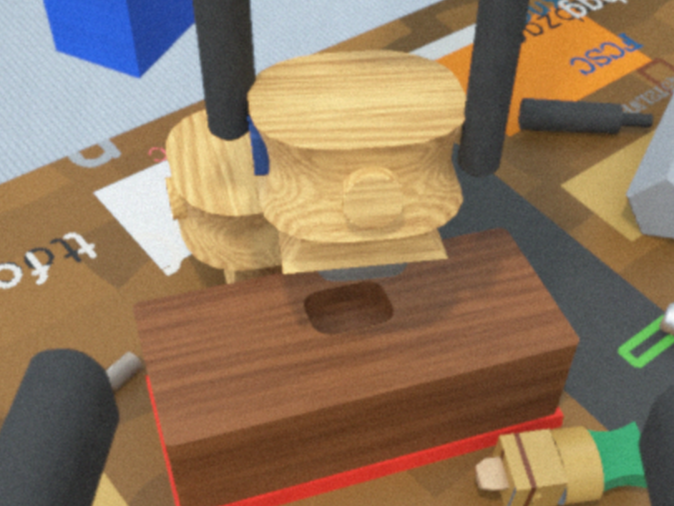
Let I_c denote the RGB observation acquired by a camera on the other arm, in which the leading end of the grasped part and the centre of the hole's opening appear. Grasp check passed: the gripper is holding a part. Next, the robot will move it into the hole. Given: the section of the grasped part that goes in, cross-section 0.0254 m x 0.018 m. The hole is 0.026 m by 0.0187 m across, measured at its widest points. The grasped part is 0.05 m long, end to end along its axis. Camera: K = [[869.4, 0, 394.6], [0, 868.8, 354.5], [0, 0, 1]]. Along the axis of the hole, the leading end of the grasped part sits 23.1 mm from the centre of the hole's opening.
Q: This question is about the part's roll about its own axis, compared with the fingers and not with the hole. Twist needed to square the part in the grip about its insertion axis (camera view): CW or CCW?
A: CW
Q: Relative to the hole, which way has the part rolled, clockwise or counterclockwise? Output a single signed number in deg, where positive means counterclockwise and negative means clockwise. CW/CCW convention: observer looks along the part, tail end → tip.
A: -11
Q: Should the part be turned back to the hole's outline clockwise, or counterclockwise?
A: counterclockwise
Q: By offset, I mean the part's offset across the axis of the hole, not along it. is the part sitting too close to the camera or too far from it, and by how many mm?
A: too close to the camera, 4.1 mm
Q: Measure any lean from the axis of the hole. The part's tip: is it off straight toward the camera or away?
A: Toward, by 6°.
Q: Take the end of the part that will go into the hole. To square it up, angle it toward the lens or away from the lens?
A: Away from the lens
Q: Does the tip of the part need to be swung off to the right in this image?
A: No.
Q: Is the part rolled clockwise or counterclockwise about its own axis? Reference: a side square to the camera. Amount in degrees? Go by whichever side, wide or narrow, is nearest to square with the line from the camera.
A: Counterclockwise, 7°
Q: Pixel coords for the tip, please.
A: [360, 260]
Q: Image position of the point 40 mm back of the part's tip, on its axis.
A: [358, 132]
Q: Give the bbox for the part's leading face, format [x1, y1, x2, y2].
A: [316, 241, 404, 281]
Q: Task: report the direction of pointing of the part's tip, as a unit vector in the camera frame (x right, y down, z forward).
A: [-0.01, 0.73, 0.68]
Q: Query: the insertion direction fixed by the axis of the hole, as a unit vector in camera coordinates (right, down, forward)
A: [-0.06, 0.66, 0.75]
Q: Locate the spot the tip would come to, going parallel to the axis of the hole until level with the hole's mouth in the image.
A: [358, 316]
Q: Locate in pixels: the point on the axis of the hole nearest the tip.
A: [350, 250]
